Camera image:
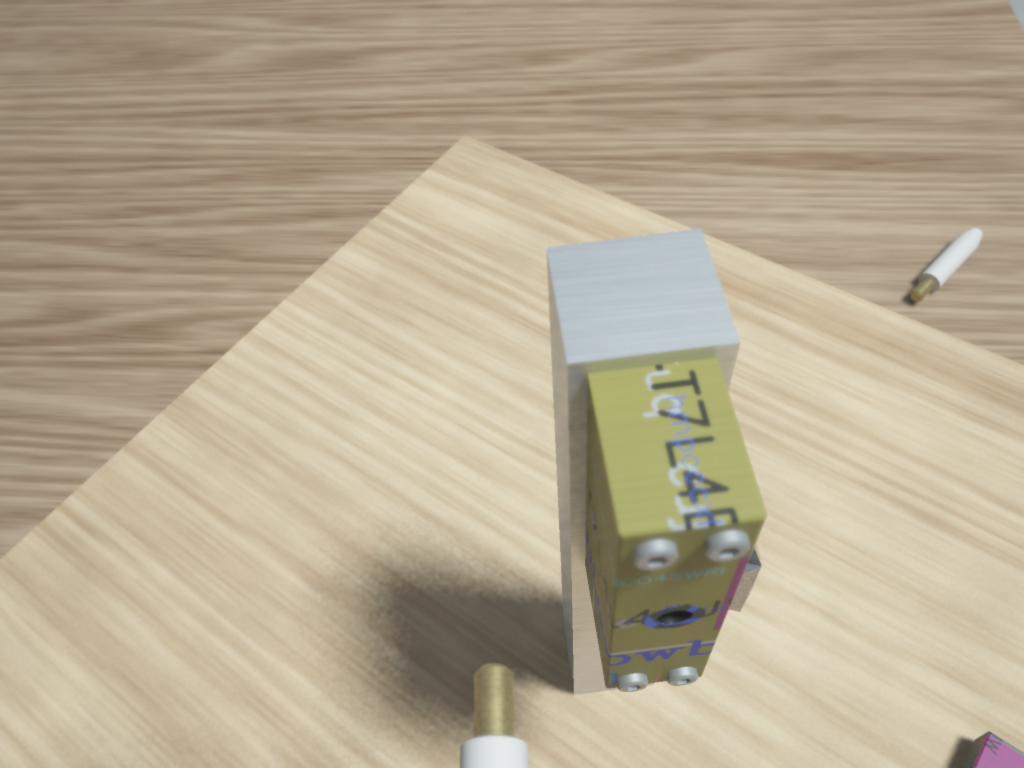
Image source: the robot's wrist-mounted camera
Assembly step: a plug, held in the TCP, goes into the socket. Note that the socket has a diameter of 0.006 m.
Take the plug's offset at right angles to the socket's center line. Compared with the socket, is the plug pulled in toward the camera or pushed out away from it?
Pulled in

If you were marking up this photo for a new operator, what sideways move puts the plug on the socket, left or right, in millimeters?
Right, 29 mm

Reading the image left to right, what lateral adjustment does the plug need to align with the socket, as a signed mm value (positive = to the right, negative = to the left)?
+29 mm

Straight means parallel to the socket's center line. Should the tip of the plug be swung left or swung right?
It should be swung left.

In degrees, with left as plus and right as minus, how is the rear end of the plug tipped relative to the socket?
+4.1°

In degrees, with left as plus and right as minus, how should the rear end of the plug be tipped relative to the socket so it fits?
-4.1°

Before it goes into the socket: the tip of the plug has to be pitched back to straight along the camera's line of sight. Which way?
Toward the lens
